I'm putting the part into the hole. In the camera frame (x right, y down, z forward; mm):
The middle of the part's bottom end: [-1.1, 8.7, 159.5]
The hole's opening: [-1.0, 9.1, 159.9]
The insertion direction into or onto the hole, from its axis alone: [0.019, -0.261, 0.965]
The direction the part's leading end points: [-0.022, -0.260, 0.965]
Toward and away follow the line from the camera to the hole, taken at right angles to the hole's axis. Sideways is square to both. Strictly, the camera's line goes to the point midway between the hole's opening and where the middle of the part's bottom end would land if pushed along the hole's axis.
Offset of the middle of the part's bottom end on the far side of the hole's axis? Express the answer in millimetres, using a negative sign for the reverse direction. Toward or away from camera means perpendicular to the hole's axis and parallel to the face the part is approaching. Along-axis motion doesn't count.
-0.4
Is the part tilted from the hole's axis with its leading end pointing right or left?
Left
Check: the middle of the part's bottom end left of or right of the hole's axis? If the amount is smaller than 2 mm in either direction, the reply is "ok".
ok
